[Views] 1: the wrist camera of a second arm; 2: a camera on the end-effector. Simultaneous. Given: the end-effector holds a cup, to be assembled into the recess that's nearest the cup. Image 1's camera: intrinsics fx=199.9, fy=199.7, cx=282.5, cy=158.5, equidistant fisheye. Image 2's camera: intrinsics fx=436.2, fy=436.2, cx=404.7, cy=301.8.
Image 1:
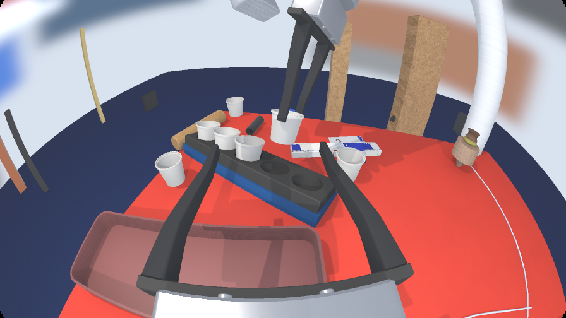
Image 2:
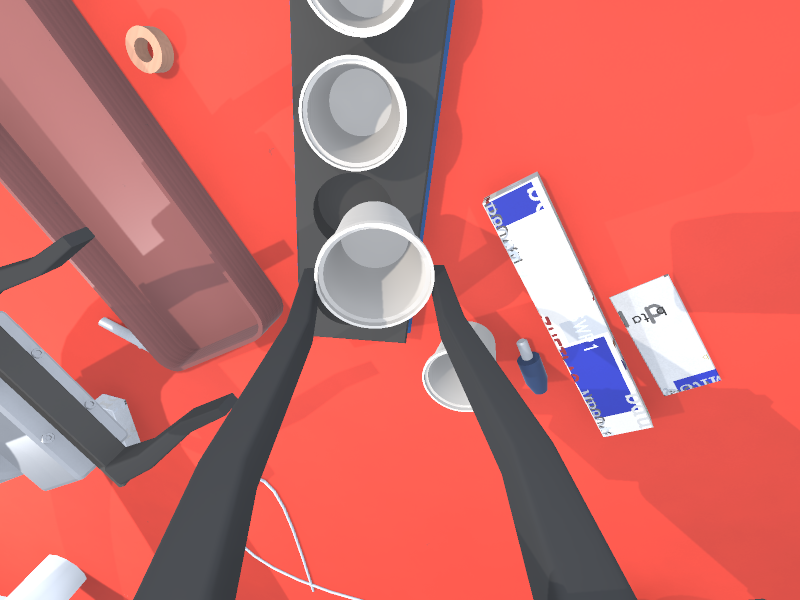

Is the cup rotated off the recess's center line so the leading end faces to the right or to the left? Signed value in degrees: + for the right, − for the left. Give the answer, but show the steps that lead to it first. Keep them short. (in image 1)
Leading end at (282, 140)
20 mm back along its center line: (285, 123)
If it were straight, that would be at (285, 123)
The difference has a component of 0.4 px to the right
At about 0.91 px/mm, that's 0.4 / 0.91 = 0.4 mm
Its rear end leans asin(0.4 / 20) = 1° that way, so its leading end points to the left
Answer: -1
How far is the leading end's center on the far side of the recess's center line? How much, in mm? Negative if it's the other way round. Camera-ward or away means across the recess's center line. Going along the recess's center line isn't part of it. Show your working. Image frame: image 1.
Image 1: leading end at (282, 140), recess at (275, 167)
Image 2: leading end at (374, 236), recess at (353, 213)
Let g be the gap along the axis, d the offset away from image 1's camera, and s the offset to the right in image 1
s ≈ 2.9 mm
In image 1 it looks 30.7 mm out along the axis: 0.9 g + 0.44 d = 30.7
In image 2 it looks 6.1 mm out along the axis: 0.36 g - 0.62 d + 0.69 s = 6.1
Solving: g = 29.1 mm, d = 10.3 mm
Answer: +10.3
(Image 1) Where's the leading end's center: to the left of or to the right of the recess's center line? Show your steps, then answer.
Leading end at (282, 140), recess at (275, 167)
Gap along the axis ≈ 29.1 mm
Pushed straight in, it lands at (278, 163)
Its miss has a component of 2.5 px to the right
Scale that way ≈ 0.86 px/mm
Offset = 2.5 / 0.86 = 2.9 mm
Answer: right
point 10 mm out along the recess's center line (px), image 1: (276, 159)
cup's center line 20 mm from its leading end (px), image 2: (374, 260)
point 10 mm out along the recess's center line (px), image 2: (351, 221)
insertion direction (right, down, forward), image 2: [-0.01, -0.53, 0.85]
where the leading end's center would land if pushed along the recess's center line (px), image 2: (378, 209)
